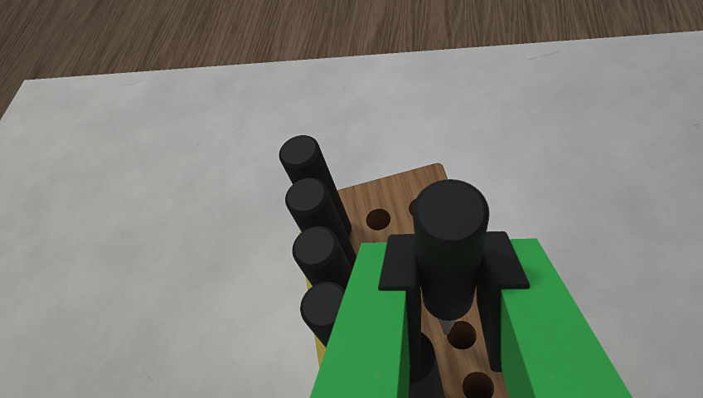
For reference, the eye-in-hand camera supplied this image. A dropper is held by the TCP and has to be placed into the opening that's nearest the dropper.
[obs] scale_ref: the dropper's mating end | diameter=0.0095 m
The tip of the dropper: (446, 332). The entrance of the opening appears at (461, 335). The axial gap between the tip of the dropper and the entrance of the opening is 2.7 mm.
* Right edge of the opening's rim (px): (476, 334)
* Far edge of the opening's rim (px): (459, 320)
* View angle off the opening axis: 17.5°
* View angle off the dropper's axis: 12.3°
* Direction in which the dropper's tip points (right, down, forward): [0.15, 0.45, 0.88]
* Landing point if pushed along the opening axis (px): (446, 334)
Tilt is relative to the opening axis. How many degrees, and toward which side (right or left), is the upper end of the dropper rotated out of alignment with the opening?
2.5° to the right
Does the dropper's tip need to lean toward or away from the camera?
It needs to lean toward the camera.
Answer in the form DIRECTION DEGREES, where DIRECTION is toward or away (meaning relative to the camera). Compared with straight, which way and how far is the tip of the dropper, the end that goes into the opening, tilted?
away 5.7
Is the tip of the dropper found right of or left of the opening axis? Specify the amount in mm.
Left, 5 mm
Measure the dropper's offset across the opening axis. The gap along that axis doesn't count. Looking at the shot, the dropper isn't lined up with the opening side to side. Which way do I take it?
Right
